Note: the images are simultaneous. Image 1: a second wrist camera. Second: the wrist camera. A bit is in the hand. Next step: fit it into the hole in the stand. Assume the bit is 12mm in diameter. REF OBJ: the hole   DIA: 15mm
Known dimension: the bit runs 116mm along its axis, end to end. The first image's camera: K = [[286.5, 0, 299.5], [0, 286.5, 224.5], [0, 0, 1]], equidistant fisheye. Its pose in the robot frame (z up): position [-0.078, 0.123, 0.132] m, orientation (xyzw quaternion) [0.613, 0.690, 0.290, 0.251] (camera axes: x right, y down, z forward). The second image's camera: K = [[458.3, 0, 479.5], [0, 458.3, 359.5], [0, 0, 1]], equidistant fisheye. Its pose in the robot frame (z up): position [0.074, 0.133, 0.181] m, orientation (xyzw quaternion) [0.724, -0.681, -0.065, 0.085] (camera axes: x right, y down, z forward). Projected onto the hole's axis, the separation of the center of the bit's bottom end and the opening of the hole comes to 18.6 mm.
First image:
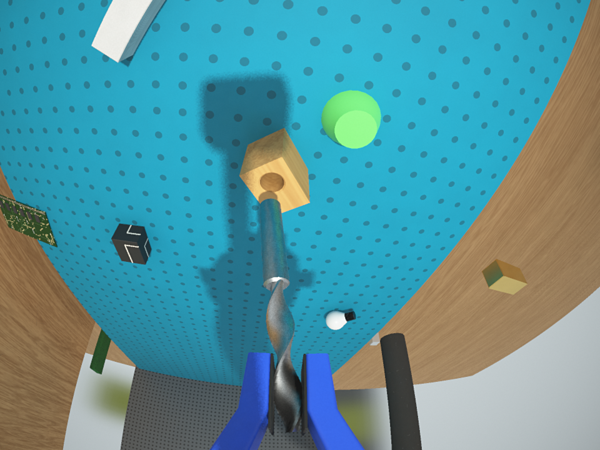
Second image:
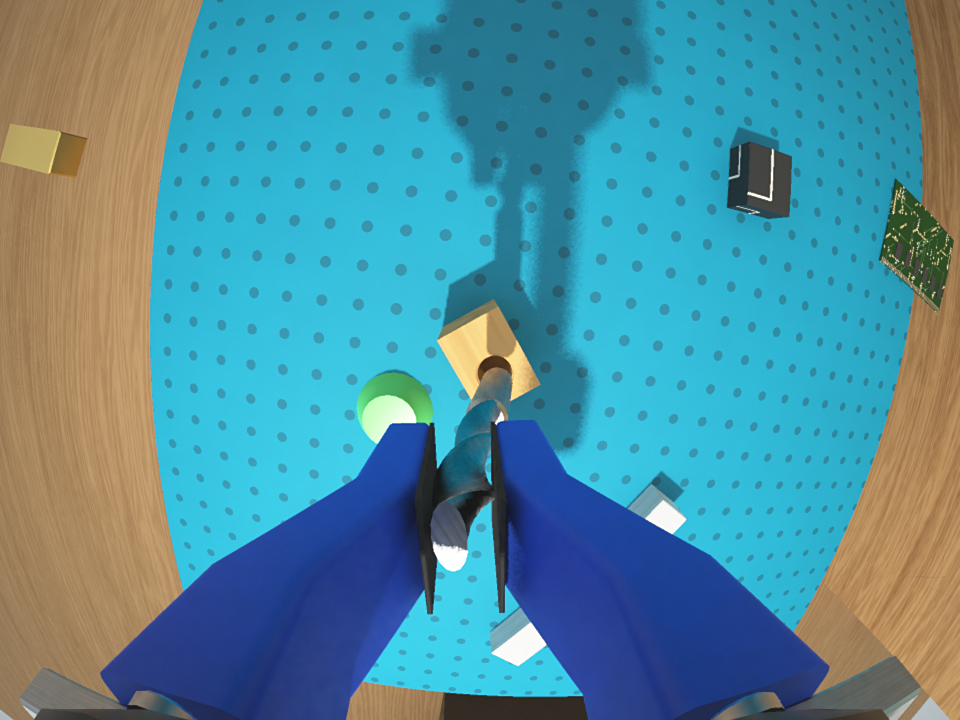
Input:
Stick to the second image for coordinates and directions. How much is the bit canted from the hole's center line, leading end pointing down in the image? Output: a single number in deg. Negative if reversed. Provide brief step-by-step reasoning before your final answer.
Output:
Leading end at (497, 382)
50 mm back along its center line: (486, 417)
If it were straight, that would be at (507, 428)
The difference has a component of 10.7 px up in the image
At about 3.34 px/mm, that's 10.7 / 3.34 = 3.2 mm
Its rear end leans asin(3.2 / 50) = 4° that way, so its leading end points down in the image
=> 4
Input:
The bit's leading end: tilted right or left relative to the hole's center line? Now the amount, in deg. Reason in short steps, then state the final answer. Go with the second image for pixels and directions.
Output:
Leading end at (497, 382)
50 mm back along its center line: (486, 417)
If it were straight, that would be at (507, 428)
The difference has a component of 21.1 px left
At about 3.56 px/mm, that's 21.1 / 3.56 = 5.9 mm
Its rear end leans asin(5.9 / 50) = 7° that way, so its leading end points right
=> 7° right
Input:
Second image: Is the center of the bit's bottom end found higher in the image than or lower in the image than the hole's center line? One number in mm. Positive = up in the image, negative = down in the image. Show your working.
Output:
Leading end at (497, 382), hole at (495, 373)
Gap along the axis ≈ 18.6 mm
Pushed straight in, it lands at (494, 371)
Its miss has a component of 2.2 px up in the image
Scale that way ≈ 2.28 px/mm
Offset = 2.2 / 2.28 = 1.0 mm
=> 1.0
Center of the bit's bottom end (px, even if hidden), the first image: (270, 204)
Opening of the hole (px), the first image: (271, 183)
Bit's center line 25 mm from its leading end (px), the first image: (272, 239)
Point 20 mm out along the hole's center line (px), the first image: (269, 205)
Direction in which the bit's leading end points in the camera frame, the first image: [-0.12, -0.75, 0.65]
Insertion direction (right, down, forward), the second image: [-0.02, -0.21, 0.98]
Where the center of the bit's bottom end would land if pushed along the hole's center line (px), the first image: (272, 184)
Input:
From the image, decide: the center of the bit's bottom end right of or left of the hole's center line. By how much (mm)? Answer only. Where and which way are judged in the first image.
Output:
0.2 mm right
